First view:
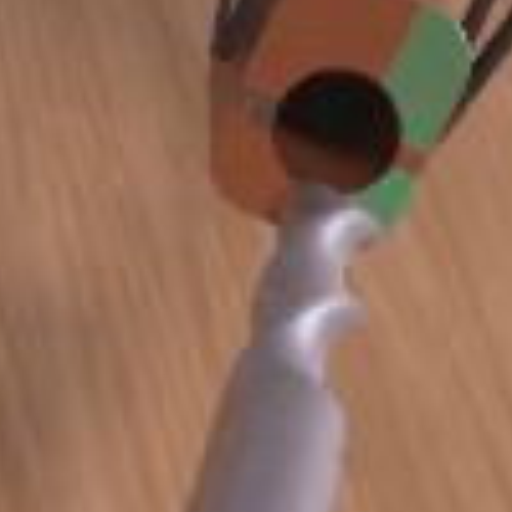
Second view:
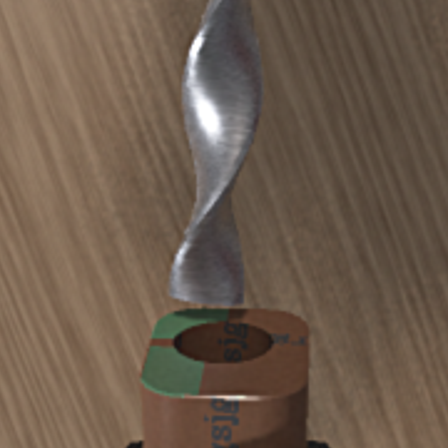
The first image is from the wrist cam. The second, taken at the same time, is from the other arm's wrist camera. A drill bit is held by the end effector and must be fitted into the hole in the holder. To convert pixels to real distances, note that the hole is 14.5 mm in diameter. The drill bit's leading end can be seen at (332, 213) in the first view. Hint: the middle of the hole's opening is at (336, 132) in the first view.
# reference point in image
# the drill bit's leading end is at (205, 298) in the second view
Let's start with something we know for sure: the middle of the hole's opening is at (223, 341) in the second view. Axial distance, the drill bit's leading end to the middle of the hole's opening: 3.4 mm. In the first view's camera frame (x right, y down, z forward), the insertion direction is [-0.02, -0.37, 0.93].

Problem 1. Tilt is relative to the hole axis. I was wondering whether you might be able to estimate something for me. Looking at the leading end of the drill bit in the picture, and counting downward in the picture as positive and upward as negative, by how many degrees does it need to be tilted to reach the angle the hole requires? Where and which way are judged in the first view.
+3°
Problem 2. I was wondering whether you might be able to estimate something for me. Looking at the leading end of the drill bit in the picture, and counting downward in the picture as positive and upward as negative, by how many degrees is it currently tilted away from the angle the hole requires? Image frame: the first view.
-3°
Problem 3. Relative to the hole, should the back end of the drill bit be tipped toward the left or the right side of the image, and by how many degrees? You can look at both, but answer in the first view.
Toward the right side, 7 degrees
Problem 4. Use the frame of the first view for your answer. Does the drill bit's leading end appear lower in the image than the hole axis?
yes
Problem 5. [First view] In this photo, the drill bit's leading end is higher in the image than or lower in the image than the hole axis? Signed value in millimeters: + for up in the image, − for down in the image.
-8.4
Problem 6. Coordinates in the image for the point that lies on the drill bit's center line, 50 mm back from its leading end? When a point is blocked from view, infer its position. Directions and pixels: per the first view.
(293, 371)
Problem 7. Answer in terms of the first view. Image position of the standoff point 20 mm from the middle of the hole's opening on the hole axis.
(346, 174)
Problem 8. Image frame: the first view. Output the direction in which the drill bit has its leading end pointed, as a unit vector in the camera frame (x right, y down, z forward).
[0.10, -0.41, 0.91]
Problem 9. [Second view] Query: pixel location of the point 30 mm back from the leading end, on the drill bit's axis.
(222, 91)
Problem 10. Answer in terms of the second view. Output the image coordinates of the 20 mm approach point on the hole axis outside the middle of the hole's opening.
(221, 207)
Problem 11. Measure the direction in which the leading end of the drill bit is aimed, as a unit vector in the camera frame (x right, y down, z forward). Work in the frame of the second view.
[-0.09, 0.91, 0.40]
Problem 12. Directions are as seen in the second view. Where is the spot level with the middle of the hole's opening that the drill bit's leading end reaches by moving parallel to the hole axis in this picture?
(206, 319)
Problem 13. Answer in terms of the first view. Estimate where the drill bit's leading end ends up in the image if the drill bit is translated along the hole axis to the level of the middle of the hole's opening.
(331, 206)
